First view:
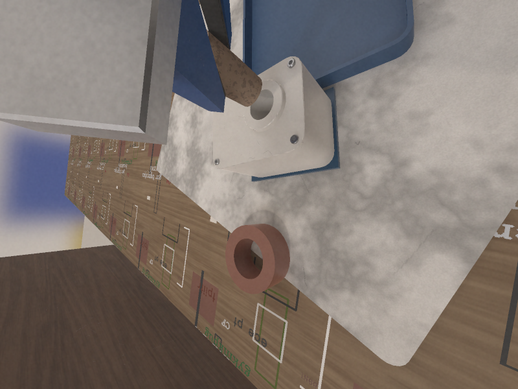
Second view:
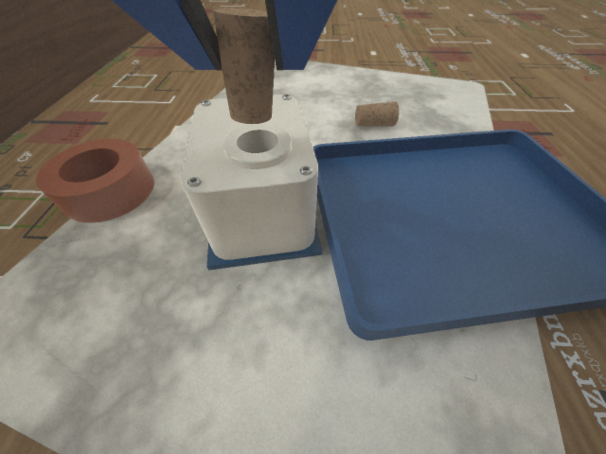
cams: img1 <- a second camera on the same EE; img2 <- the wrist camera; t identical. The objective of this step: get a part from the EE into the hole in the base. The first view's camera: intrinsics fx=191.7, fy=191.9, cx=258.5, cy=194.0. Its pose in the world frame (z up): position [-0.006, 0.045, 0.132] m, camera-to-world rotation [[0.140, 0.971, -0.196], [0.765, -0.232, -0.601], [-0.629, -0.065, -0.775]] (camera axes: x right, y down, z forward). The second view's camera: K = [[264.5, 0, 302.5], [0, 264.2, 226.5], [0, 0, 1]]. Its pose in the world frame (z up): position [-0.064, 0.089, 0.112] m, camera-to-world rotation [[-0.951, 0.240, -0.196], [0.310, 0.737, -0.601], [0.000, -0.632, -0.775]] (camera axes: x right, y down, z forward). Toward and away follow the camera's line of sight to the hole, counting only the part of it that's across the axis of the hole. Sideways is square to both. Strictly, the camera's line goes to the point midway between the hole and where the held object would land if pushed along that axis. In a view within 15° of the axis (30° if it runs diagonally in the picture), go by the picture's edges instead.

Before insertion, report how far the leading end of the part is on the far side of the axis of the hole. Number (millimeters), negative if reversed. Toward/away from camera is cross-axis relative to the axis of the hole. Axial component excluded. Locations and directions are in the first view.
-3

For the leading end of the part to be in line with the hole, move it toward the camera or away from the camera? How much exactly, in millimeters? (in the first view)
Away, 3 mm

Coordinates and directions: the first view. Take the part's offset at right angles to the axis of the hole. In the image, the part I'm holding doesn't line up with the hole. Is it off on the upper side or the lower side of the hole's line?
upper

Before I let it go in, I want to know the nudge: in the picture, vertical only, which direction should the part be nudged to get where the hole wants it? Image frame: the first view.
Down

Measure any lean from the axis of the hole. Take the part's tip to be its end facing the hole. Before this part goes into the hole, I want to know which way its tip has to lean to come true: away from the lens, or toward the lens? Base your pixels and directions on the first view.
Away from the lens

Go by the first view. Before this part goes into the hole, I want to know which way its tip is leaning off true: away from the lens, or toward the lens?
Toward the lens
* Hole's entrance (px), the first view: [261, 104]
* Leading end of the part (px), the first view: [251, 92]
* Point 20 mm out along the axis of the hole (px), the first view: [235, 86]
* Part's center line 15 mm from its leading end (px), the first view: [226, 74]
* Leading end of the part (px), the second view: [251, 115]
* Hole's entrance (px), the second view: [257, 140]
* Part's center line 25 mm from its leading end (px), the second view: [246, 29]
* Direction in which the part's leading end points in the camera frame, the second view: [-0.07, 0.72, 0.69]
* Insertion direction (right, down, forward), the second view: [0.00, 0.63, 0.77]
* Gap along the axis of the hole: 13 mm
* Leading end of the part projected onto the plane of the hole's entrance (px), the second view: [256, 146]
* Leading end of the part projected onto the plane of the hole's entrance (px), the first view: [267, 103]

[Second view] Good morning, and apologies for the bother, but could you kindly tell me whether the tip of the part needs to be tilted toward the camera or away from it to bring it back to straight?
Away

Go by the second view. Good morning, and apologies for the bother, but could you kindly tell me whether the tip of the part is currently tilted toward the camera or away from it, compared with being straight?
Toward
